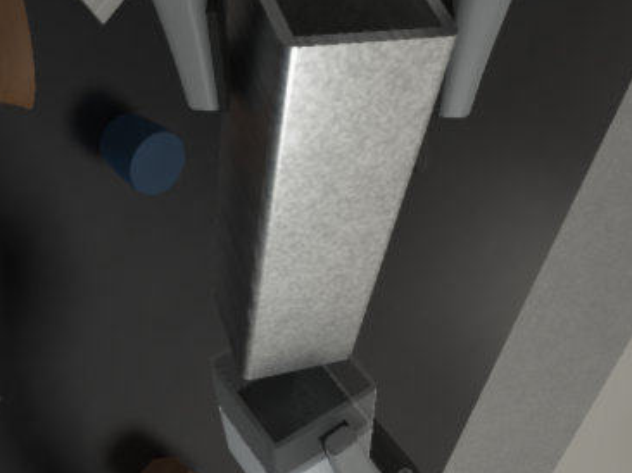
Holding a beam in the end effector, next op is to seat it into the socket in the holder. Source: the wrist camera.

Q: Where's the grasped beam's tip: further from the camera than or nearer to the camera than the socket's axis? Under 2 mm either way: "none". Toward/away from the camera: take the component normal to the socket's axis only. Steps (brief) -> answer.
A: Tip at [281, 322], socket at [292, 373]
Gap along the axis ≈ 12.7 mm
Pushed straight in, it lands at [283, 349]
Its miss has a component of 24.1 px further from the camera
Scale that way ≈ 3.04 px/mm
Offset = 24.1 / 3.04 = 7.9 mm
So: Further
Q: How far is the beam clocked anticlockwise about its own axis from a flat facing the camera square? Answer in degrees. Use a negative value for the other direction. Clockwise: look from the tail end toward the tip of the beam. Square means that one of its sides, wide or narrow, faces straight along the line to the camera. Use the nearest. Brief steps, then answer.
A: Across its tip, its midline runs from [226, 333] to [334, 312]
Square to the camera, that would run from [224, 312] to [337, 333]
So it's rolled about 26° anticlockwise
So: 26
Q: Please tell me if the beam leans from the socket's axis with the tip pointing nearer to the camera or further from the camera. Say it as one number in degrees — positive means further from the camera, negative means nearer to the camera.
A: 1
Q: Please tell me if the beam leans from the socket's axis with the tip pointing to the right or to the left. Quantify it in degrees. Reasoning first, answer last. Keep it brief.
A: Tip at [281, 322]
50 mm back along its center line: [306, 183]
If it were straight, that would be at [269, 180]
The difference has a component of 36.8 px to the right
At about 4.81 px/mm, that's 36.8 / 4.81 = 7.7 mm
Its tail end leans asin(7.7 / 50) = 9° that way, so its tip points to the left
So: Left, 9 degrees
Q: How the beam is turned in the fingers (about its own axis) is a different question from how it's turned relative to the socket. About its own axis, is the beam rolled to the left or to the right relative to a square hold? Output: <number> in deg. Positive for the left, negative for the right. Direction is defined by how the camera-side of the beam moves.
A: -21
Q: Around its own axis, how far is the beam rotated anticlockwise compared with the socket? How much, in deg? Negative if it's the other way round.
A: -15
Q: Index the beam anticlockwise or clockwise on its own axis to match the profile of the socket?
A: Anticlockwise
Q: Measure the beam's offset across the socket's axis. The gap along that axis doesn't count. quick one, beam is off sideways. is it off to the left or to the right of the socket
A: to the left
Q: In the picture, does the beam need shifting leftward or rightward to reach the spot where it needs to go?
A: It needs shifting rightward.
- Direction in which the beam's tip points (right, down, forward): [-0.18, 0.52, 0.84]
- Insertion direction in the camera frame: [-0.02, 0.53, 0.85]
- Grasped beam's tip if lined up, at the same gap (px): [290, 346]
